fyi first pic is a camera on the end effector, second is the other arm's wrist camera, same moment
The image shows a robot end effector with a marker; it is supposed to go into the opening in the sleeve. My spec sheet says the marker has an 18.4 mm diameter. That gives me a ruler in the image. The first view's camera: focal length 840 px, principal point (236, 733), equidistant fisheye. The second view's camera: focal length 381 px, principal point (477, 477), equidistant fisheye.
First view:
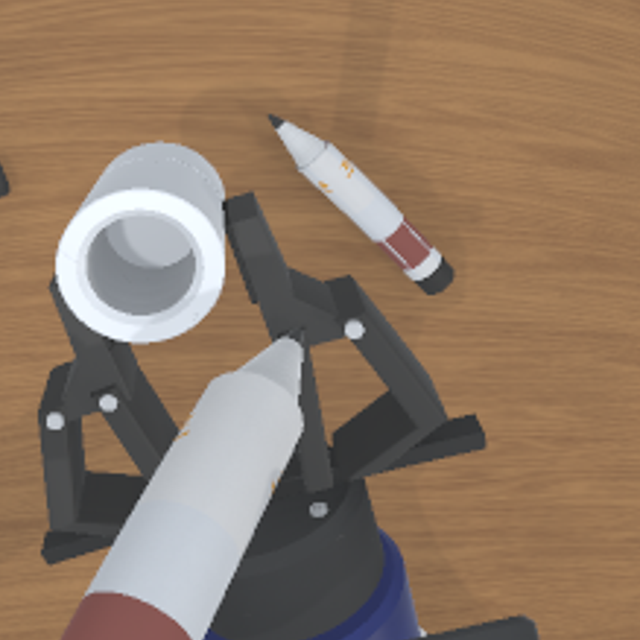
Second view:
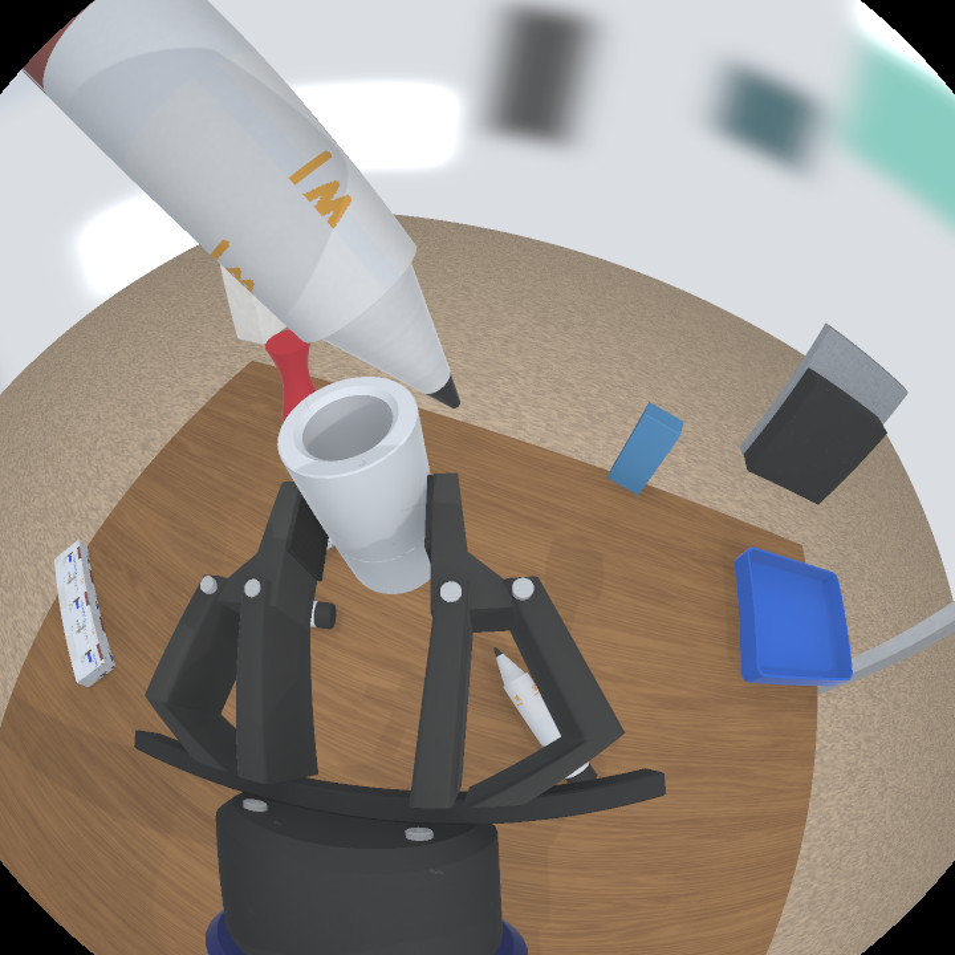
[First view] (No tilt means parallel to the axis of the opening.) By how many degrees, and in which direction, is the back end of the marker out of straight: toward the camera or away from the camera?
17°, away from the camera

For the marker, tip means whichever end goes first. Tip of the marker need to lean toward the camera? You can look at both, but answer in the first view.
No

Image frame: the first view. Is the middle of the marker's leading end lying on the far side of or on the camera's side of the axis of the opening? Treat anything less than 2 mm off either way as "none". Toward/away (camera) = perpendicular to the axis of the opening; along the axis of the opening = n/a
Far side

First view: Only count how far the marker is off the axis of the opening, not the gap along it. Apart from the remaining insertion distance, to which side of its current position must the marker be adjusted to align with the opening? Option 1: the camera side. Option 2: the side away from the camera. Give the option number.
1
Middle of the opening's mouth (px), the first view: (139, 268)
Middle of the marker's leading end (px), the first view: (299, 330)
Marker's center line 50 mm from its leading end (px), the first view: (200, 510)
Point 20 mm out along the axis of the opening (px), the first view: (130, 300)
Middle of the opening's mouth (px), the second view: (344, 419)
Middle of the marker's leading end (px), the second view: (455, 404)
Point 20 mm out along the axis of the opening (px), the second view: (320, 348)
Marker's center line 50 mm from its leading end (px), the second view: (226, 148)
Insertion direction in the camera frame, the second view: [0.03, 0.64, 0.77]
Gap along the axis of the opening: 16.6 mm
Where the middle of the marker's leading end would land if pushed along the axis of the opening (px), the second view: (462, 470)
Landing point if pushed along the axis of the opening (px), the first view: (293, 302)
